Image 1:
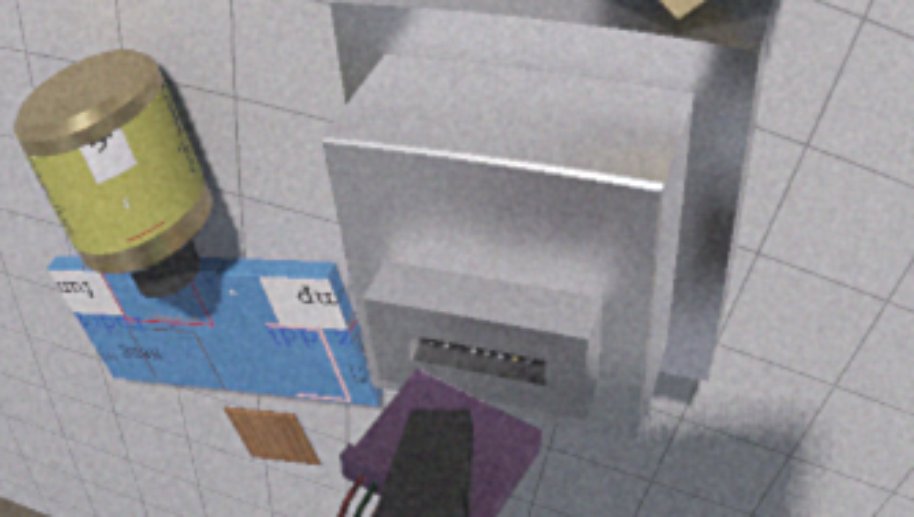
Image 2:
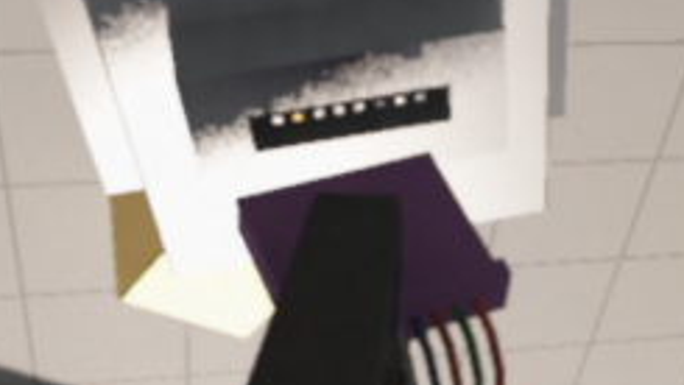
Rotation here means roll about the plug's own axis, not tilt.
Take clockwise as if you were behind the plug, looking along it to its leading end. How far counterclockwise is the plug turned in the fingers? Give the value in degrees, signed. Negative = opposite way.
-8
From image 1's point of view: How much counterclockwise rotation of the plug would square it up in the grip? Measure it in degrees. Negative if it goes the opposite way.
+8
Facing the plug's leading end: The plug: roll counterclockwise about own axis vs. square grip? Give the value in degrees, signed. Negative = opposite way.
+8
